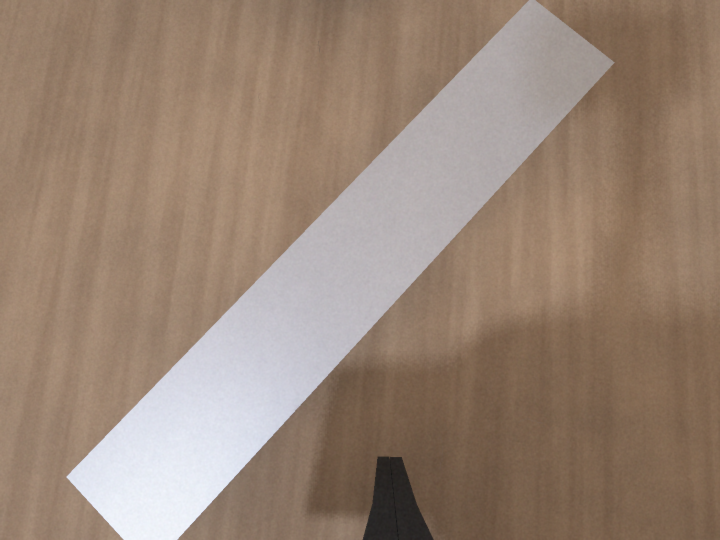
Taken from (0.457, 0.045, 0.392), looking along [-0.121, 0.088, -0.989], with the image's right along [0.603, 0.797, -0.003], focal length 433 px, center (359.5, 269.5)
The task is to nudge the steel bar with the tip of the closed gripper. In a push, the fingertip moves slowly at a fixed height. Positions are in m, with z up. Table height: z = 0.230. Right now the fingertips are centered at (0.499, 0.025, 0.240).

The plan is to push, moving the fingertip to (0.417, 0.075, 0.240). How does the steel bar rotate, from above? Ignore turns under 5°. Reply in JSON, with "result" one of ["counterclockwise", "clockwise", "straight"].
{"result": "straight"}

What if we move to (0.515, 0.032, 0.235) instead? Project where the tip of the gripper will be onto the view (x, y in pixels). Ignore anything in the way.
(431, 495)

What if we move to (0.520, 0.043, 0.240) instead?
(470, 493)
